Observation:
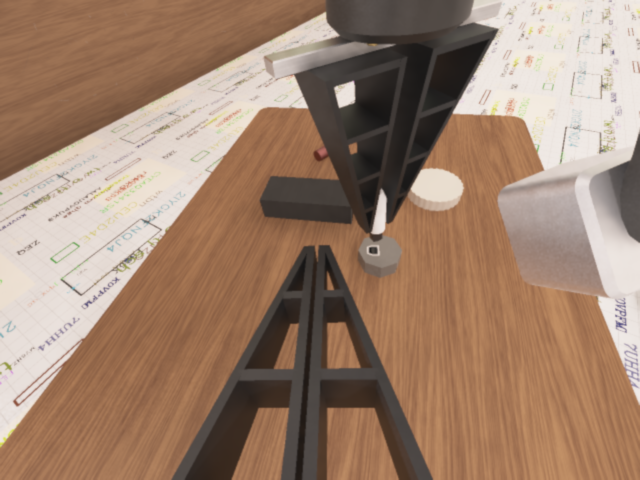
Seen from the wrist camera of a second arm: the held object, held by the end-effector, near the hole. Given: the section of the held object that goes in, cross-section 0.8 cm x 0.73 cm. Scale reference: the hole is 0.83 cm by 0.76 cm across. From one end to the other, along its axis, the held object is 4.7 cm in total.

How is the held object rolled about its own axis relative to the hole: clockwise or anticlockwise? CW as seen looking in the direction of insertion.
Anticlockwise
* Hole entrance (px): (373, 250)
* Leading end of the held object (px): (375, 237)
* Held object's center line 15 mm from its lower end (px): (375, 224)
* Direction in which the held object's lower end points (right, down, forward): [0.14, 0.63, 0.76]
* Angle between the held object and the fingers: 4 degrees
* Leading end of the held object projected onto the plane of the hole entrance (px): (374, 250)
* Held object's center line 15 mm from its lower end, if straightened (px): (376, 224)
